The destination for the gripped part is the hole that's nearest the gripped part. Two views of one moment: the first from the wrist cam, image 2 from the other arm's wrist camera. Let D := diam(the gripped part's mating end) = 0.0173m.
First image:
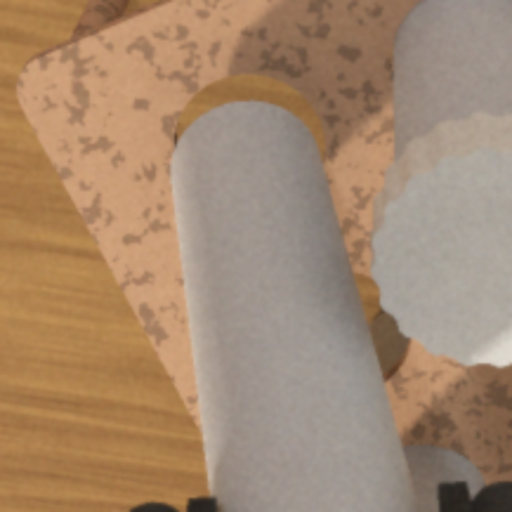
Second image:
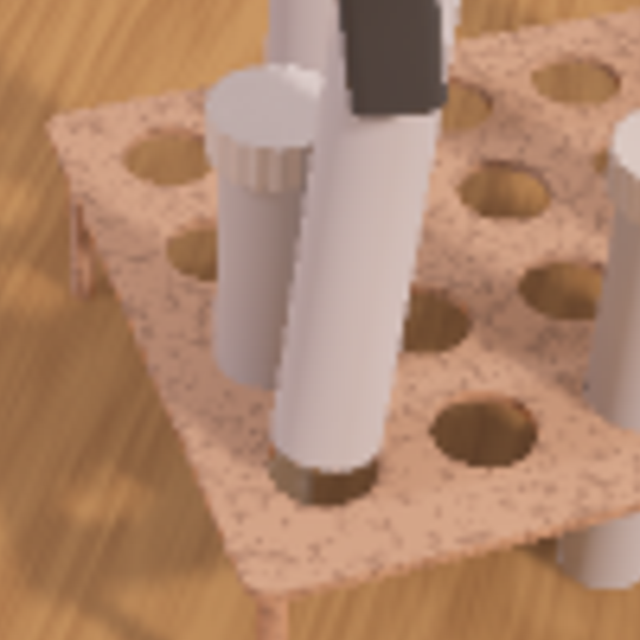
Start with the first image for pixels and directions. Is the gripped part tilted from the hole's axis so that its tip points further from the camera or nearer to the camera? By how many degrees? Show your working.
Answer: Tip at (245, 165)
50 mm back along its center line: (297, 425)
If it were straight, that would be at (205, 391)
The difference has a component of 22.6 px further from the camera
At about 9.4 px/mm, that's 22.6 / 9.4 = 2.4 mm
Its rear end leans asin(2.4 / 50) = 3° that way, so its tip points nearer to the camera
Final answer: nearer, 3°
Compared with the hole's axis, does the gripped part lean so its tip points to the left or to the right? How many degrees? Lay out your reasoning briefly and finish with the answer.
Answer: Tip at (245, 165)
50 mm back along its center line: (297, 425)
If it were straight, that would be at (205, 391)
The difference has a component of 97.6 px to the right
At about 11.1 px/mm, that's 97.6 / 11.1 = 8.8 mm
Its rear end leans asin(8.8 / 50) = 10° that way, so its tip points to the left
Final answer: left, 10°
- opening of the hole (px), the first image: (249, 146)
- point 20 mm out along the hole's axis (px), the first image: (236, 219)
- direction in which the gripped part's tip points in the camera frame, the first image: [-0.12, -0.58, 0.80]
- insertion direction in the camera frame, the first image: [0.05, -0.52, 0.85]
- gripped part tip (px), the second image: (325, 441)
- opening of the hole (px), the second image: (323, 465)
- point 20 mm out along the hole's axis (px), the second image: (329, 373)
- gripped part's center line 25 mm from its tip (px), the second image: (347, 306)
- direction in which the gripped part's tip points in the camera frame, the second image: [-0.07, 0.85, 0.53]
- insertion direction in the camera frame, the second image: [0.03, 0.76, 0.65]
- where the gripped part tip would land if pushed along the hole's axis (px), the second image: (323, 466)
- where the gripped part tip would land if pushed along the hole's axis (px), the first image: (248, 146)
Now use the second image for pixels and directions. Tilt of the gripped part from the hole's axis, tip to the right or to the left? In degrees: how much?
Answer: left, 5°
